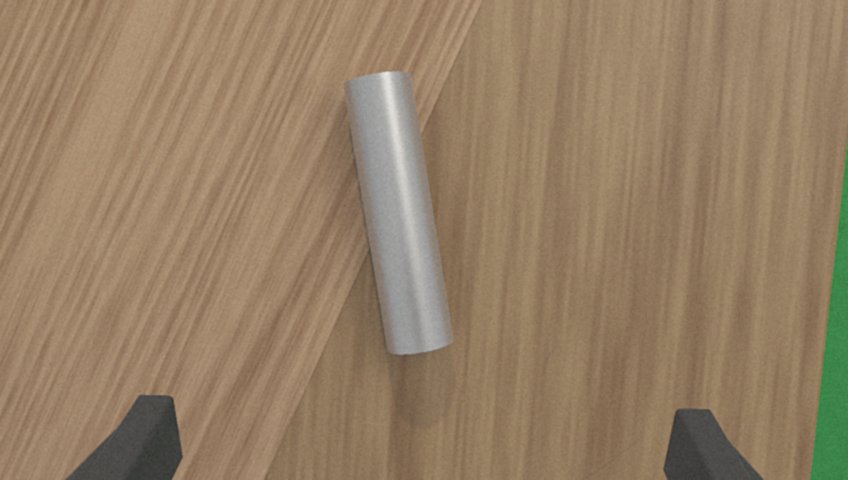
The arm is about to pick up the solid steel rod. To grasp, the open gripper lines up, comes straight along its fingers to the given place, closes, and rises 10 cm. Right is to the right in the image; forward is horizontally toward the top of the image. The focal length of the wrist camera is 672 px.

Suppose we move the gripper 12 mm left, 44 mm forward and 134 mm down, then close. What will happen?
It slips out of the fingers as they lift.

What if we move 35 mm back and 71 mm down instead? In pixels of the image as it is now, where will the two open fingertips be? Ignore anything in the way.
[277, 463] and [573, 470]

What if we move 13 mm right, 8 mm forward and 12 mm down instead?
[270, 362] and [714, 373]

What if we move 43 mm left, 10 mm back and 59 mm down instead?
[100, 384] and [418, 392]

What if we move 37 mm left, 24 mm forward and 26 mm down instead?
[44, 266] and [445, 275]

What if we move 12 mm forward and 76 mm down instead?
[278, 291] and [572, 298]
